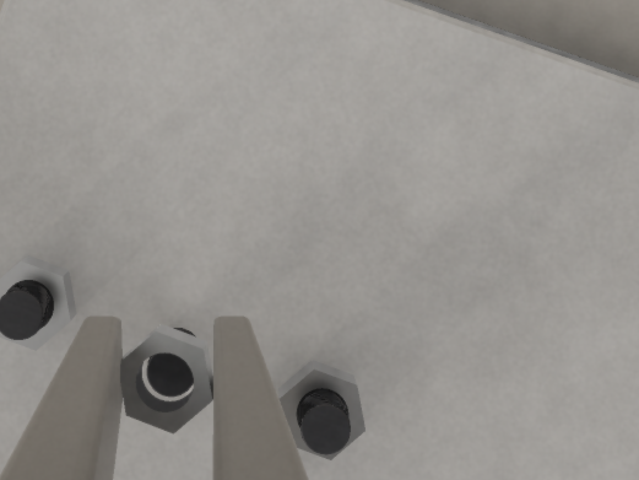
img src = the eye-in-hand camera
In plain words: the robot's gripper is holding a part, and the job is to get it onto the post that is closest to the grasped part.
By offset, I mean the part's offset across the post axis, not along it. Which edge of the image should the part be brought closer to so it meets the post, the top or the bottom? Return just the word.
bottom
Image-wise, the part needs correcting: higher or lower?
Lower
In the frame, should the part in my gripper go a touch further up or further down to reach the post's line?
down
